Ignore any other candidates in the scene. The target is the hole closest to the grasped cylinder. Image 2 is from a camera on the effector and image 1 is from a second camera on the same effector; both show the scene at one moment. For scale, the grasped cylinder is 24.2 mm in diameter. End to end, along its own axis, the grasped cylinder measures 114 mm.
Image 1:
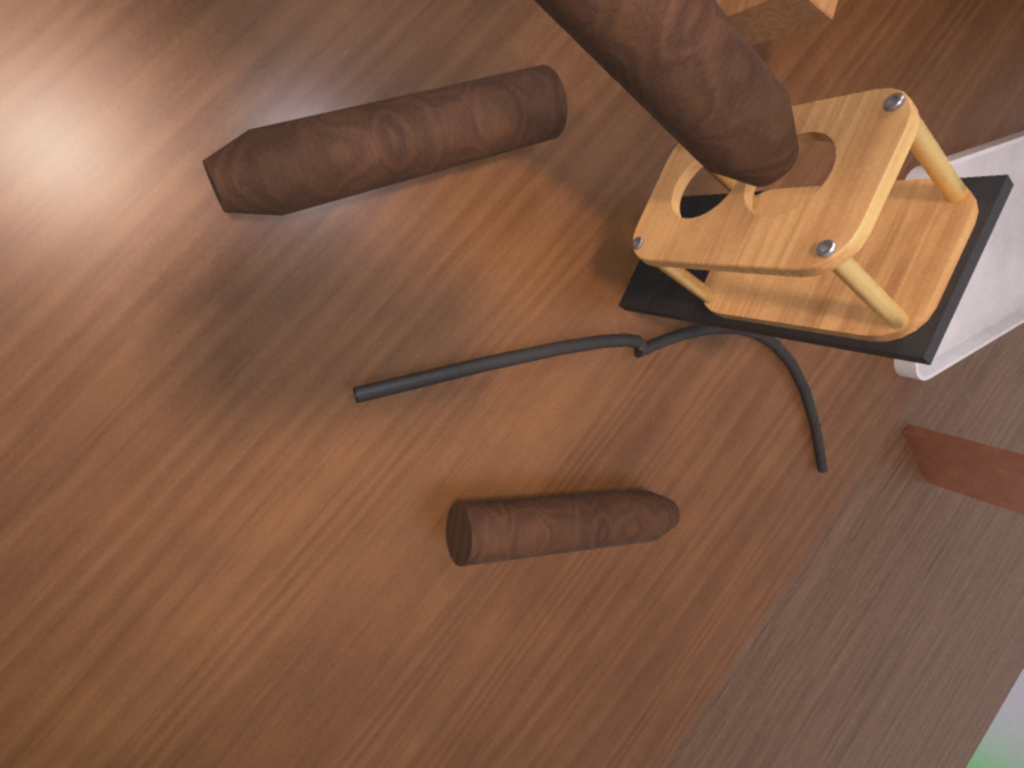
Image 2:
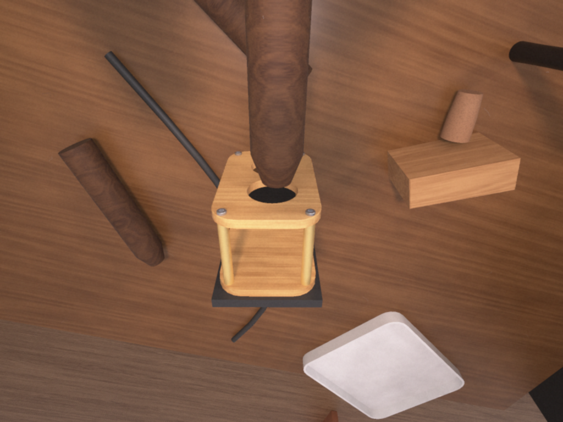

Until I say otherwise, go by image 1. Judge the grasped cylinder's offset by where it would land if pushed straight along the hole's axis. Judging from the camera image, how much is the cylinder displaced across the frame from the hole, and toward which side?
0.7 mm toward the left
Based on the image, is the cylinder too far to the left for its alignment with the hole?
Yes
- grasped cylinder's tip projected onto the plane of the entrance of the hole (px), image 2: (276, 186)
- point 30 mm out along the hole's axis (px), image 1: (721, 104)
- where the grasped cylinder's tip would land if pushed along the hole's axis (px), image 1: (778, 169)
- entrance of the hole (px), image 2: (272, 190)
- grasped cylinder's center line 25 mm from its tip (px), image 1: (719, 103)
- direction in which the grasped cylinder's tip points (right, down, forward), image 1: [0.76, 0.36, 0.54]
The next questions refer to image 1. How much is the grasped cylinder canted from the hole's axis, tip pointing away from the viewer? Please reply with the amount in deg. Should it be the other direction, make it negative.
0
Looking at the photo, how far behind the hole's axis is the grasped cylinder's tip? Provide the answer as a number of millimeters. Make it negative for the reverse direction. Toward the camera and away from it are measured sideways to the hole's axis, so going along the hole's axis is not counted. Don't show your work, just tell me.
4.1
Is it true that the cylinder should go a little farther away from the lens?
No
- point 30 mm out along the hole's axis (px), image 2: (272, 128)
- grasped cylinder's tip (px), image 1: (772, 162)
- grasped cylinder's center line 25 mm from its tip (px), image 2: (277, 130)
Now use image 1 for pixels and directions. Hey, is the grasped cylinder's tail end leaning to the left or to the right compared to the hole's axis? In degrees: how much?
right, 1°
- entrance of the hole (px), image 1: (787, 174)
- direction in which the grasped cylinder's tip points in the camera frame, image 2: [-0.01, 0.84, 0.54]
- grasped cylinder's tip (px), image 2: (276, 180)
